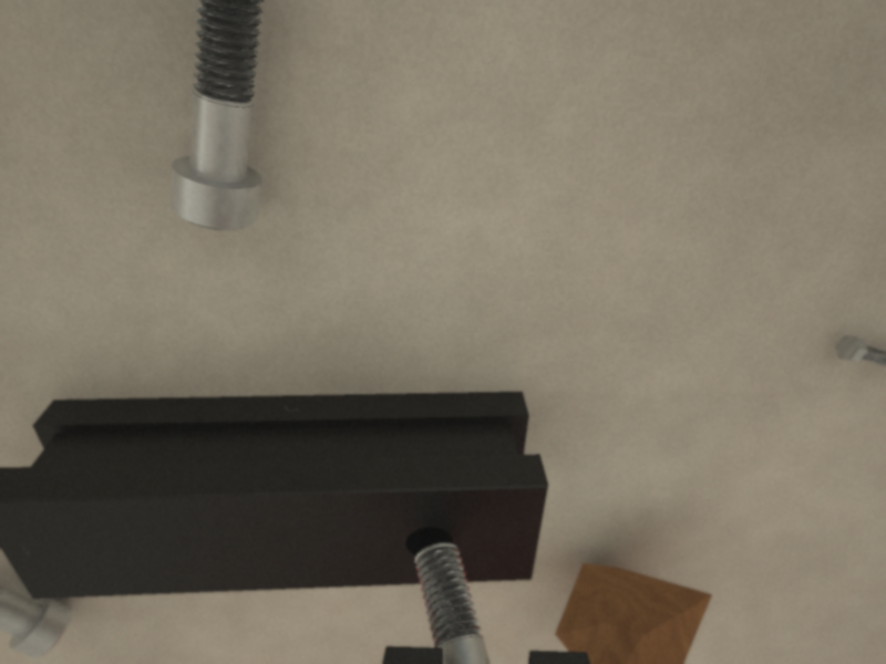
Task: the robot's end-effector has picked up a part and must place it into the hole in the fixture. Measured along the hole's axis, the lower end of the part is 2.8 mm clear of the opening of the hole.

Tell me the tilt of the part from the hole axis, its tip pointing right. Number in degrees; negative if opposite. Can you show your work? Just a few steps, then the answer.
Tip at (436, 552)
10 mm back along its center line: (450, 611)
If it were straight, that would be at (439, 606)
The difference has a component of 11.6 px right
At about 6.22 px/mm, that's 11.6 / 6.22 = 1.9 mm
Its rear end leans asin(1.9 / 10) = 11° that way, so its tip points left
=> -11
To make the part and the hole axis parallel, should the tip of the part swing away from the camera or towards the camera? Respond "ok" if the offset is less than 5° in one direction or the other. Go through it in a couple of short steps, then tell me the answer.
If it were straight, the part would be seen about 54° from end-on
It's seen about 67° from end-on
Its rear end leans 67 - 54 = 13° away from the camera, so its tip points towards the camera
=> Away
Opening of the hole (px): (429, 542)
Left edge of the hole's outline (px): (405, 544)
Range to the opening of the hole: 10.8 cm
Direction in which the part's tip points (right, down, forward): [-0.25, -0.70, 0.67]
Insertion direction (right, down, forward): [-0.06, -0.55, 0.84]
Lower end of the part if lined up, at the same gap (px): (429, 556)
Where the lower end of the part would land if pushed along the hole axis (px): (435, 539)
